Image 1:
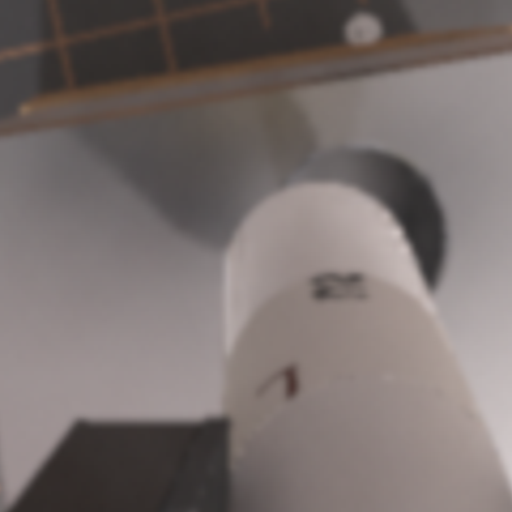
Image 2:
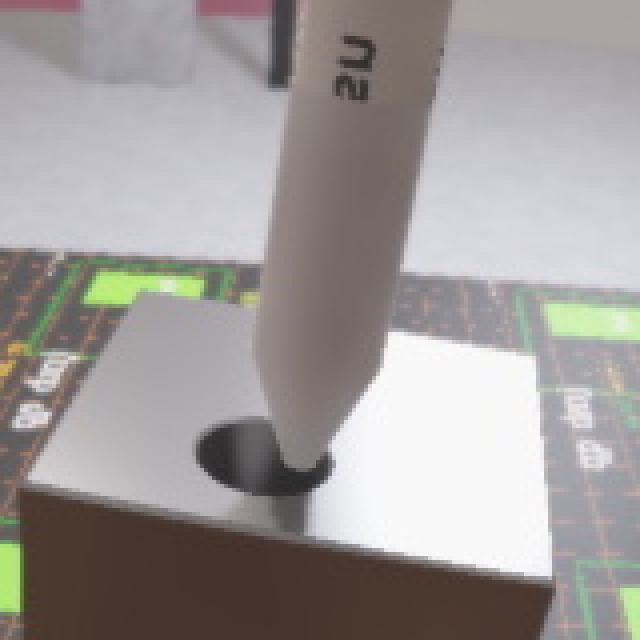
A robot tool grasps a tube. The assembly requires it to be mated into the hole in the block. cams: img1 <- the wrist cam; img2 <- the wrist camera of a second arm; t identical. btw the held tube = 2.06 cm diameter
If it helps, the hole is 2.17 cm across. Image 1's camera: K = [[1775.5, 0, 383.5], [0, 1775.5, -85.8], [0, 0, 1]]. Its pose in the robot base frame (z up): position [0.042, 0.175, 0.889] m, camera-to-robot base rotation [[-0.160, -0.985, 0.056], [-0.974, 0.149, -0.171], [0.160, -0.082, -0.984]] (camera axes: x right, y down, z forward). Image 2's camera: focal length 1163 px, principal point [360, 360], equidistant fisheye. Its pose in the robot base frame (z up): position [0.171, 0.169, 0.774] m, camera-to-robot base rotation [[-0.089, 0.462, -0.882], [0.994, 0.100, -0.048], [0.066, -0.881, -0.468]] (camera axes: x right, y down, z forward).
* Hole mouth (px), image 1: [358, 237]
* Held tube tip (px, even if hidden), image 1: [311, 237]
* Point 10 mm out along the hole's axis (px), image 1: [363, 246]
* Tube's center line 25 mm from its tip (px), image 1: [321, 289]
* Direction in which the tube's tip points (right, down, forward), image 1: [-0.09, -0.04, 1.00]
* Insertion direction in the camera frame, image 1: [-0.07, 0.07, 1.00]
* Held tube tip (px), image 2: [299, 461]
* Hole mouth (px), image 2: [264, 454]
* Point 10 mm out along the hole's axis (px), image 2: [271, 401]
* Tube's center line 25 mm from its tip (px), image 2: [323, 316]
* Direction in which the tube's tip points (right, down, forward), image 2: [-0.17, 0.91, 0.37]
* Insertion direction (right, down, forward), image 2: [-0.15, 0.87, 0.47]
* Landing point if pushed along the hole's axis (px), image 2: [298, 464]
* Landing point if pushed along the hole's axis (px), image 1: [311, 237]

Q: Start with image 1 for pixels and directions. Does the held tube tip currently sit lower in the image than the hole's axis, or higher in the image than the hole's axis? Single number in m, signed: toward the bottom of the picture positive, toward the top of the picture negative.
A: 0.000

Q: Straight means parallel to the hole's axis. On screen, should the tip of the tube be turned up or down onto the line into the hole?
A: down

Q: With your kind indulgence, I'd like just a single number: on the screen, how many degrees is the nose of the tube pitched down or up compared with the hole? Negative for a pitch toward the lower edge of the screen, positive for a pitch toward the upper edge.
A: +6.2°

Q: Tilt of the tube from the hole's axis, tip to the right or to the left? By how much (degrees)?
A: 0.8° left

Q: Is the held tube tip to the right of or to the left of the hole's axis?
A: Left

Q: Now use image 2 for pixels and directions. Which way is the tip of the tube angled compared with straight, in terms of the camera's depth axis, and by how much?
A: Toward the camera, 6.2°

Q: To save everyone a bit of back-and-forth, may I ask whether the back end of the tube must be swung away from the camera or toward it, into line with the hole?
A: Toward
